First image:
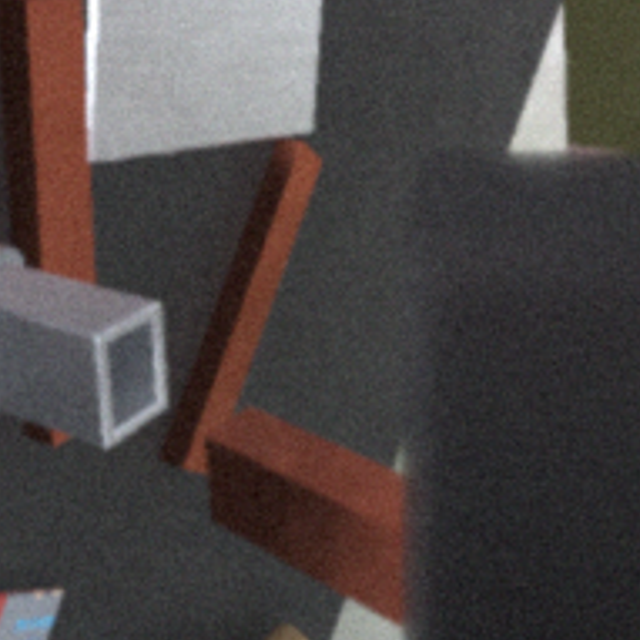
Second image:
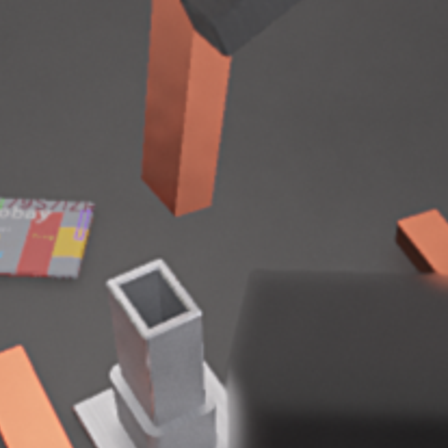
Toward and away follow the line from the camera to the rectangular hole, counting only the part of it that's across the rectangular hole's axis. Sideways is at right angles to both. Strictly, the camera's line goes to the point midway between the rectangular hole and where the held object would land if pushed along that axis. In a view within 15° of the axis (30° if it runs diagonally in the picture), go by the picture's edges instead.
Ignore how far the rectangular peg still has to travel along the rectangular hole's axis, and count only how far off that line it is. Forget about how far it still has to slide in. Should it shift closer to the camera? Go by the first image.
No

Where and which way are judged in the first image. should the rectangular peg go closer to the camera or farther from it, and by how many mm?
farther from the camera, 3.9 mm

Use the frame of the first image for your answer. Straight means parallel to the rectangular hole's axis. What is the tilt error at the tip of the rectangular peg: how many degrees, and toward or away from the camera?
6° away from the camera

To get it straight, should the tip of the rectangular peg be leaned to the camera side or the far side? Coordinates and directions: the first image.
Lean it 6° to the camera side.

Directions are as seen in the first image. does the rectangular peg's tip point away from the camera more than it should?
yes

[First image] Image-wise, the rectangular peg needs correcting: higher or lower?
Higher

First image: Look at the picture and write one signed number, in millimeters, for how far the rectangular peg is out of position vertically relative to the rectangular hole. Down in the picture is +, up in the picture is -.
+6.0 mm

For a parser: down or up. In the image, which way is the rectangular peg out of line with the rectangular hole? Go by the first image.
down

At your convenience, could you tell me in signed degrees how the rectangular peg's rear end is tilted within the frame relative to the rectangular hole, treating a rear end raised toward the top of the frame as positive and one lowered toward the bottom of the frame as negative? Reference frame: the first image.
-6°
